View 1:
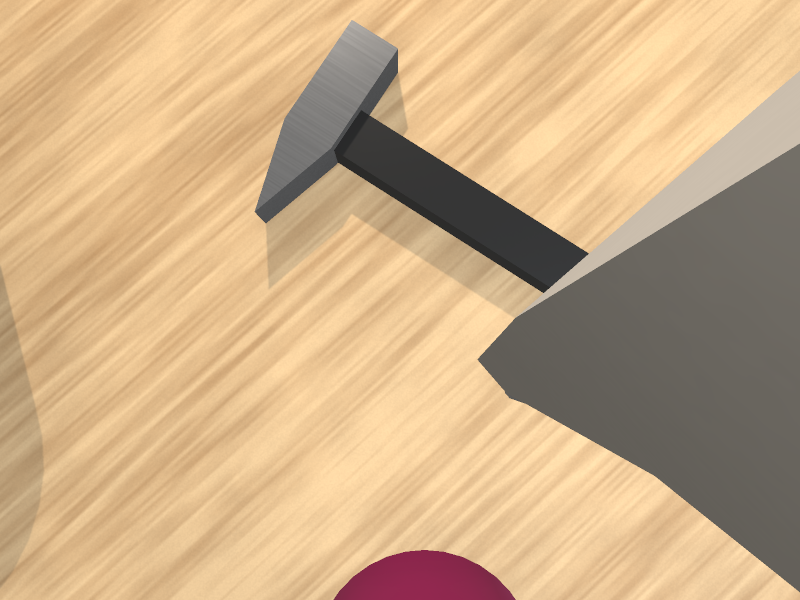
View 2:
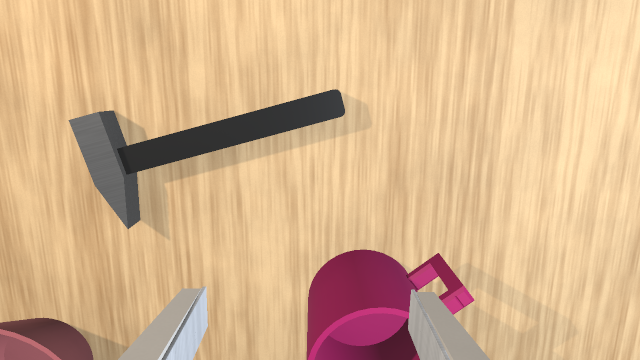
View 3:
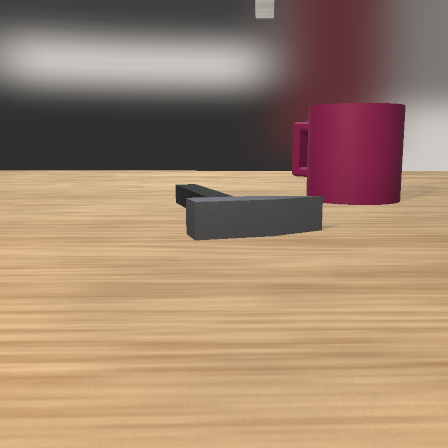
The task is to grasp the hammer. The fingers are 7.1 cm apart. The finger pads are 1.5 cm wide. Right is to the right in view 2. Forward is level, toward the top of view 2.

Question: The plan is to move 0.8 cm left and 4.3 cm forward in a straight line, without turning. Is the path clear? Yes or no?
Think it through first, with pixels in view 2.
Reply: Path of the gripper's tip: [308, 307] to [284, 189]
Height above the table: 15.5 cm to 15.5 cm
Nothing is in the way.
Answer: Yes
